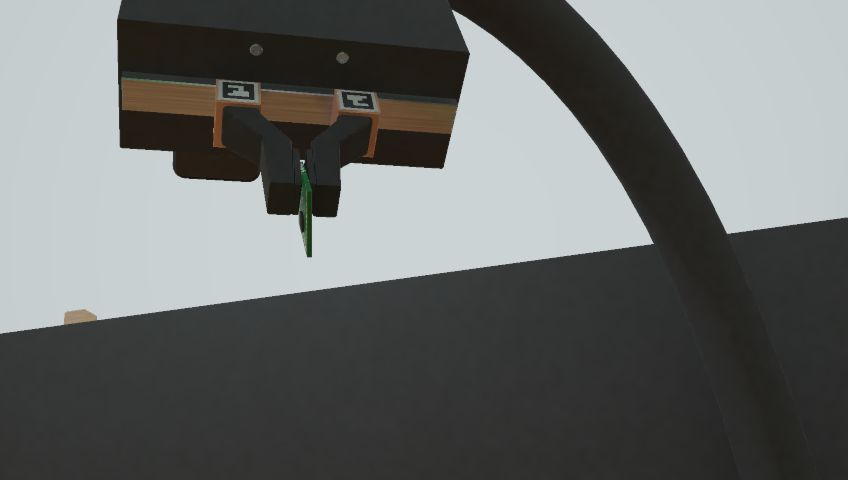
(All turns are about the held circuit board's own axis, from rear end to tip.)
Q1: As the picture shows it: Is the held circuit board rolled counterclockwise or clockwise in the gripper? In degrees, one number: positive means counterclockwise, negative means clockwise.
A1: 4
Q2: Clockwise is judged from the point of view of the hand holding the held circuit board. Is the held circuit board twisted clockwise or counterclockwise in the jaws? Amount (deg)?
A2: Clockwise, 4°
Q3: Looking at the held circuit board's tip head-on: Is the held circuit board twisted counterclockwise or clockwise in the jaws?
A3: Counterclockwise
